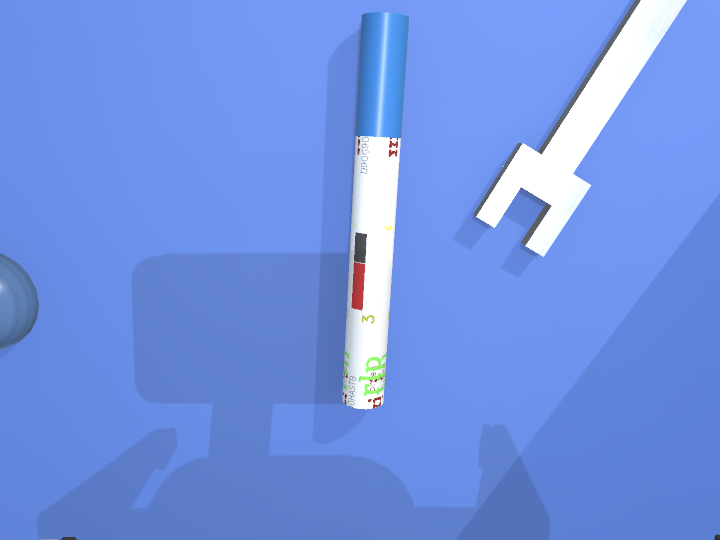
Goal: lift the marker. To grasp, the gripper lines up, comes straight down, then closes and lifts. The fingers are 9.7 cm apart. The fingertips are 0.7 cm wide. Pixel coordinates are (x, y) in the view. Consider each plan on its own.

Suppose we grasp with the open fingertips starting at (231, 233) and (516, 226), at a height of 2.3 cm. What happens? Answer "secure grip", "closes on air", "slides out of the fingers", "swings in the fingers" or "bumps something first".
closes on air

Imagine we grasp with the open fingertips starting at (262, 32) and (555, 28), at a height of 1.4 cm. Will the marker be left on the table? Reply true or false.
true
